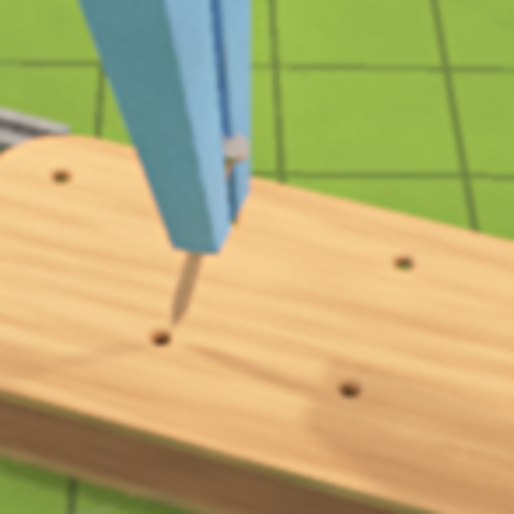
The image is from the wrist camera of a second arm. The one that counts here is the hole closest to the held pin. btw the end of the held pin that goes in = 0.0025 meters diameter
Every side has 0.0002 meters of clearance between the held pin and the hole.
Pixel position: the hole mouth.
(161, 336)
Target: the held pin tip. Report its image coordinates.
(173, 327)
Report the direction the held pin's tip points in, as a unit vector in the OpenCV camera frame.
[-0.25, 0.79, 0.56]
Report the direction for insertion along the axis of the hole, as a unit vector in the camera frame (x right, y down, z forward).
[-0.05, 0.81, 0.58]
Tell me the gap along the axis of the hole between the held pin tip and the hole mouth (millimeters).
2.2 mm
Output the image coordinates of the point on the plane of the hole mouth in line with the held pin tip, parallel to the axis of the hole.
(173, 339)
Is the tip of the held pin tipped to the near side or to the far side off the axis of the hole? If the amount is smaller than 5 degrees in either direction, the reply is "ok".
ok
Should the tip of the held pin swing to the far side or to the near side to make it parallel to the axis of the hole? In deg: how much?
Near side, 0.7 degrees
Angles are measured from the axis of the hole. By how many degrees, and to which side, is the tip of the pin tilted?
11.7° to the left
